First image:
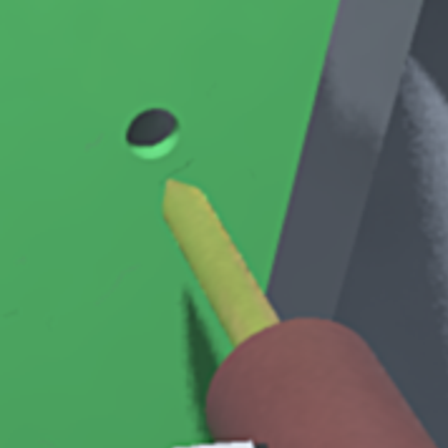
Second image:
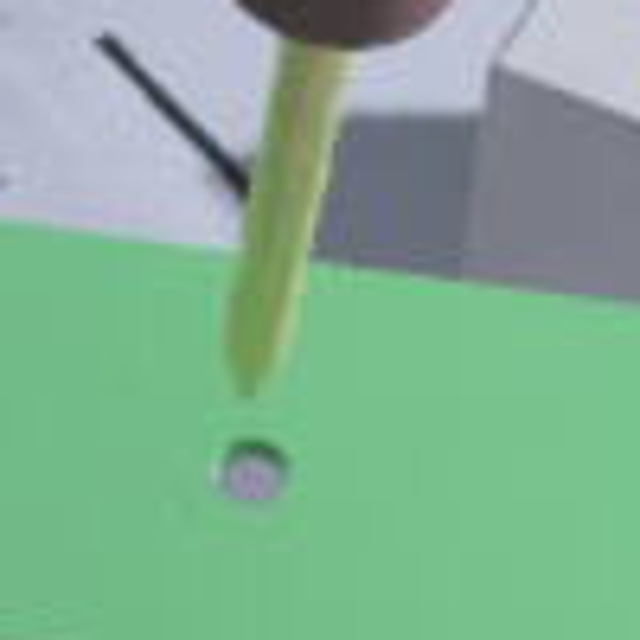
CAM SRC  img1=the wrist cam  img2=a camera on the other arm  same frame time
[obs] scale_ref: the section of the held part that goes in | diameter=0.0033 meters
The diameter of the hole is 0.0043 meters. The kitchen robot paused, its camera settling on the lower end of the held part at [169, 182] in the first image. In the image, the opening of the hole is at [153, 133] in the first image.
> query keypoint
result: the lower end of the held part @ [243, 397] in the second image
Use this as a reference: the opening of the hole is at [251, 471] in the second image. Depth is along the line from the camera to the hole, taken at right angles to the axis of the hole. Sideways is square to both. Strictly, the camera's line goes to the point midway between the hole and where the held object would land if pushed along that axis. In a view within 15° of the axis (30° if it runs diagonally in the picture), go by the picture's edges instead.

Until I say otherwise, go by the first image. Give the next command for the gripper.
Swing the held part's rear end 3° left and 5° farther from the camera, pivoting on its tip. Then slide it straight in.
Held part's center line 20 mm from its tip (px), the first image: [232, 293]
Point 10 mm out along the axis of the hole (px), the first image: [177, 193]
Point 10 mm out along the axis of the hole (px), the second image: [253, 367]
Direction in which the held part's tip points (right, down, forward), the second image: [-0.09, 0.59, 0.80]
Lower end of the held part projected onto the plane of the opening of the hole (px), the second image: [241, 471]
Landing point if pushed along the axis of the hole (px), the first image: [152, 139]
